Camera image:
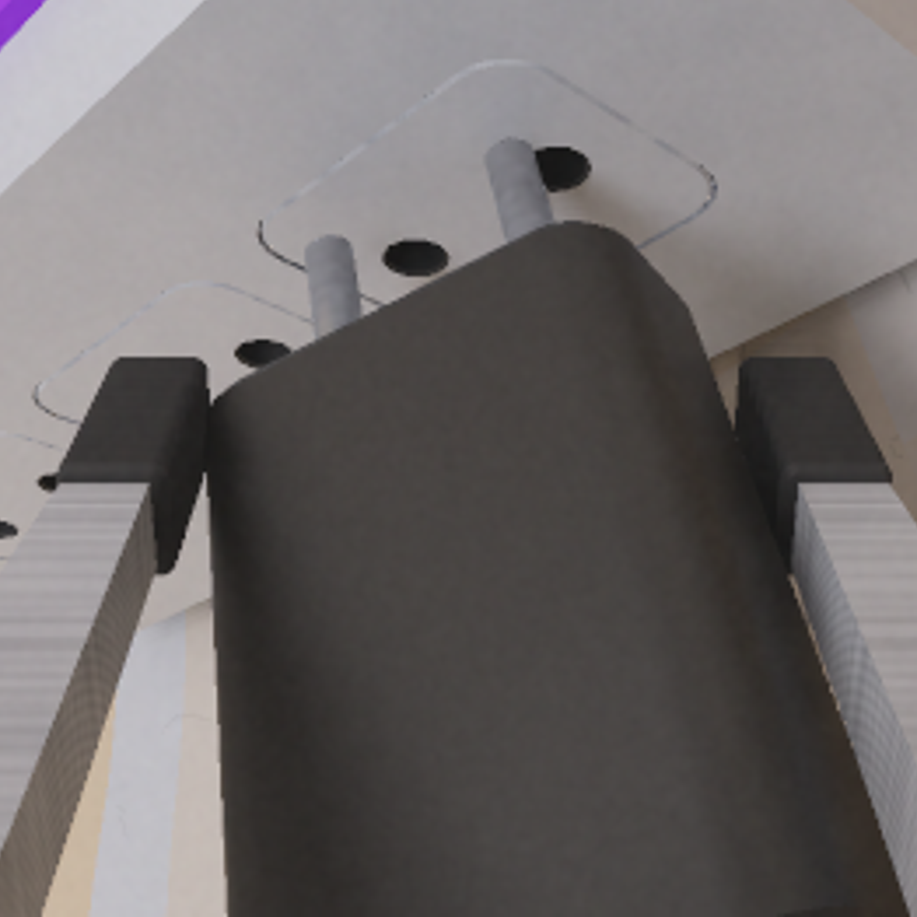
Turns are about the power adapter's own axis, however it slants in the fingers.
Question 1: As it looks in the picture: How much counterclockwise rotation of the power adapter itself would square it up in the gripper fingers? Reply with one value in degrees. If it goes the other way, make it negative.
-30.1
